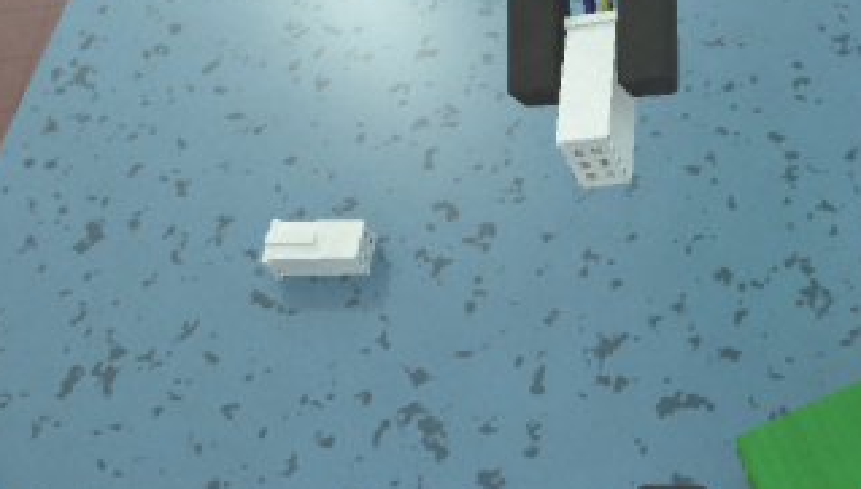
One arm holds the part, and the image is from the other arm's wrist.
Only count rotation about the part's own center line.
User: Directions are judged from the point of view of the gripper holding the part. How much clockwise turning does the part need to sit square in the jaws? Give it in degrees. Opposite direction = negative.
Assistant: 0
